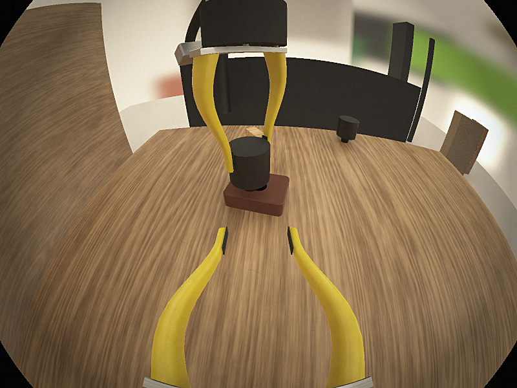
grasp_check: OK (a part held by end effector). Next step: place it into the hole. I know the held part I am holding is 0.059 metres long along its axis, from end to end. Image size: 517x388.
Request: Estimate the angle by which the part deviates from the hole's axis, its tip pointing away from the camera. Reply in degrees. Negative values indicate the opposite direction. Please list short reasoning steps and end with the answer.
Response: If it were straight, the part would be seen about 50° from end-on
It's seen about 50° from end-on
Its tail end leans 50 - 50 = 0°
=> 0

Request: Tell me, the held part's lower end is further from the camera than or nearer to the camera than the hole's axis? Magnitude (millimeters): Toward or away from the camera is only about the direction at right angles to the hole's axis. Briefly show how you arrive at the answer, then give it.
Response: Tip at (250, 187), hole at (259, 185)
Gap along the axis ≈ 7.4 mm
Pushed straight in, it lands at (250, 191)
Its miss has a component of 5.4 px nearer to the camera
Scale that way ≈ 0.49 px/mm
Offset = 5.4 / 0.49 = 11.0 mm
=> Nearer, 11.0 mm

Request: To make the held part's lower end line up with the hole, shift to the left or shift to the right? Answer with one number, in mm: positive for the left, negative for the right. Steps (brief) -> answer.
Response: Tip at (250, 187), hole at (259, 185)
Gap along the axis ≈ 7.4 mm
Pushed straight in, it lands at (250, 191)
Its miss has a component of 8.5 px to the left
Scale that way ≈ 0.75 px/mm
Offset = 8.5 / 0.75 = 11.3 mm
=> -11.3
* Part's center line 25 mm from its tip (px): (249, 171)
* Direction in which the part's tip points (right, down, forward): [0.02, 0.74, 0.67]
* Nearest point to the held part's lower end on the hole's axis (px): (258, 181)
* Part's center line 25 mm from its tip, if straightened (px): (249, 171)
